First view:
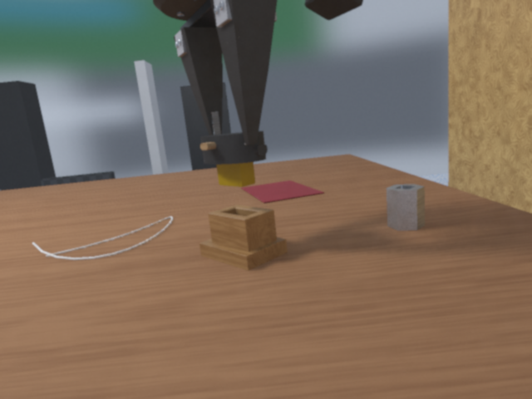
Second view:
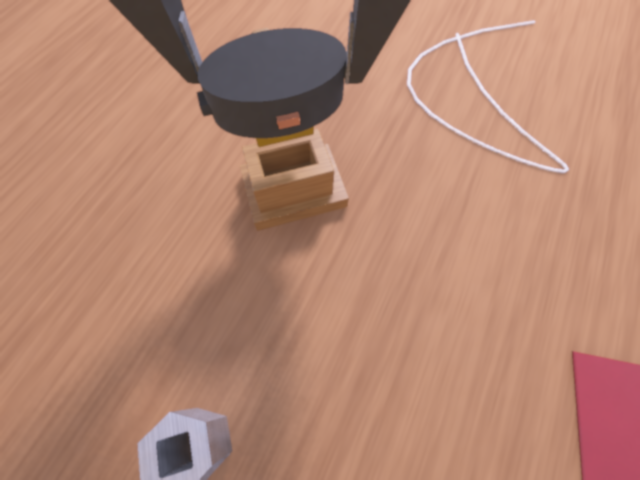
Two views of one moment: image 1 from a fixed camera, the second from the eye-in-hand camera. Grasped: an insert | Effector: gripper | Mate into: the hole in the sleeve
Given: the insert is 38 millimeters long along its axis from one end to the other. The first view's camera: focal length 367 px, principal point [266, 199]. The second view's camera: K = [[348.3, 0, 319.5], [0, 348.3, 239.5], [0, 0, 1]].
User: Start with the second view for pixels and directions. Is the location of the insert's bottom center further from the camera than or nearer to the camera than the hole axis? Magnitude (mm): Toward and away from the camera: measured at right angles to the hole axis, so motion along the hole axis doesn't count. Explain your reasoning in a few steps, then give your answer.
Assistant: The second view: bottom at [283, 131], hole at [287, 158]
The first view: bottom at [237, 184], hole at [240, 211]
Let g be the gap along the axis, d the offset away from the second view's camera, and s the offset to the right in the second view
s ≈ -0.2 mm
In the second view it looks 13.0 mm out along the axis: 0.6 g + 0.8 d = 13.0
In the first view it looks 20.7 mm out along the axis: 0.97 g - 0.12 d + 0.2 s = 20.7
Solving: g = 21.4 mm, d = 0.2 mm
So: 0.2 mm further

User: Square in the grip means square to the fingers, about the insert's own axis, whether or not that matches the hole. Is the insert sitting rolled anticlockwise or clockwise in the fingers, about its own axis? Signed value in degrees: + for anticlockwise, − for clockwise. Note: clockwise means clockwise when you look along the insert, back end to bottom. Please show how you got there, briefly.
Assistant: Across its bottom, its midline runs from [256, 137] to [309, 124]
Square in the fingers, that would run from [256, 131] to [310, 131]
So it's rolled about 17° anticlockwise
So: +17

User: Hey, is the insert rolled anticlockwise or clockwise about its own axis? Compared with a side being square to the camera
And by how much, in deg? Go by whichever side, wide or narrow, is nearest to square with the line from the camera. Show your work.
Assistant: Across its bottom, its midline runs from [256, 137] to [309, 124]
Square to the camera, that would run from [256, 134] to [309, 127]
So it's rolled about 8° anticlockwise
So: 8° anticlockwise
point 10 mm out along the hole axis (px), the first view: [238, 198]
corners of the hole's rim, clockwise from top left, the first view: [221, 211], [235, 207], [260, 210], [245, 215]
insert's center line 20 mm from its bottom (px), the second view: [278, 99]
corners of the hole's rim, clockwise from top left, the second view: [257, 153], [309, 141], [317, 162], [264, 176]
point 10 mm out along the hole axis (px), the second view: [285, 146]
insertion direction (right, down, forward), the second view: [0.00, 0.40, 0.92]
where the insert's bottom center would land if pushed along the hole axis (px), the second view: [286, 157]
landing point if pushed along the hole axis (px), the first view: [240, 211]
